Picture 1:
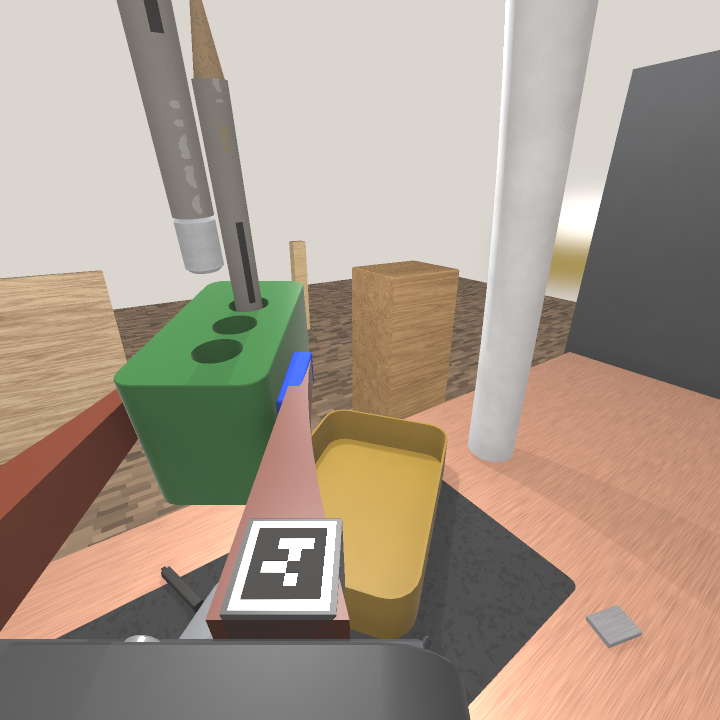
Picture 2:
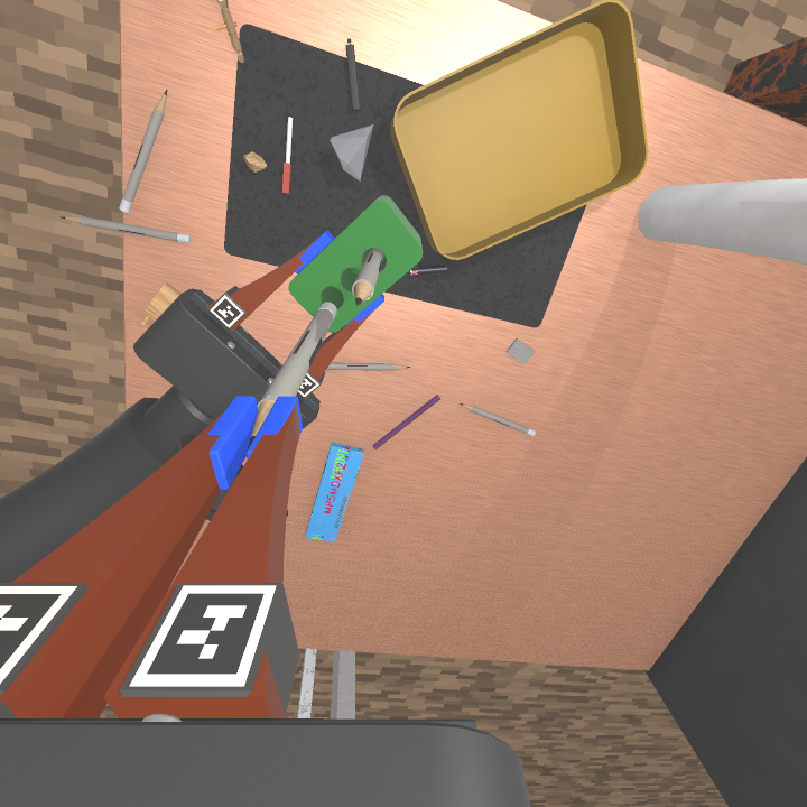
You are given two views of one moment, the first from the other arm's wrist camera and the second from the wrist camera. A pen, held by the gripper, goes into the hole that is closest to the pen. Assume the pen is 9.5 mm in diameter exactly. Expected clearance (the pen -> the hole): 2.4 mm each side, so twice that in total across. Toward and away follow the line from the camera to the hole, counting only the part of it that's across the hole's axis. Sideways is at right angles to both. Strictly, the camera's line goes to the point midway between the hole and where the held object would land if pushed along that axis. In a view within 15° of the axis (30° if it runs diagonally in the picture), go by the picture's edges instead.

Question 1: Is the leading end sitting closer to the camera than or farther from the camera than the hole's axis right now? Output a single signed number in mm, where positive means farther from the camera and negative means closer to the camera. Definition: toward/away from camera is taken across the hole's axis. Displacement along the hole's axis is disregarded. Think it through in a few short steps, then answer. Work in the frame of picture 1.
Picture 1: leading end at (205, 269), hole at (217, 350)
Picture 2: leading end at (328, 309), hole at (331, 298)
Let g be the gap along the axis, d the offset away from picture 1's camera, and s the offset to the right in picture 1
s ≈ 1.8 mm
In picture 1 it looks 21.1 mm out along the axis: 0.89 g + 0.46 d = 21.1
In picture 2 it looks 6.3 mm out along the axis: 0.32 g - 0.94 d - 0.13 s = 6.3
Solving: g = 23.2 mm, d = 1.0 mm
Answer: 1.0
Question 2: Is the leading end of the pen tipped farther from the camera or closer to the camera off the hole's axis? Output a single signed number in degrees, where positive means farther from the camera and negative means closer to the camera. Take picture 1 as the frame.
0
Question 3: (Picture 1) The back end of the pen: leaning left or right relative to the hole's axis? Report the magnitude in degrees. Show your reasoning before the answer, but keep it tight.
Leading end at (205, 269)
30 mm back along its center line: (174, 134)
If it were straight, that would be at (174, 134)
The difference has a component of 0.0 px right
At about 5.01 px/mm, that's 0.0 / 5.01 = 0.0 mm
Its back end leans asin(0.0 / 30) = 0° that way
Answer: 0°
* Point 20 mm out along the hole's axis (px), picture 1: (201, 284)
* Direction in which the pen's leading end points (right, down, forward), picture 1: [0.00, 0.85, 0.52]
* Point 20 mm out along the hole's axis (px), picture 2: (326, 308)
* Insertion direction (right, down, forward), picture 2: [0.00, -0.50, 0.87]
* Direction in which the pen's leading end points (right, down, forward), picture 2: [0.00, -0.50, 0.87]
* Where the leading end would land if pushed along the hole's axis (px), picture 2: (335, 298)
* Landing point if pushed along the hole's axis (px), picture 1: (223, 347)
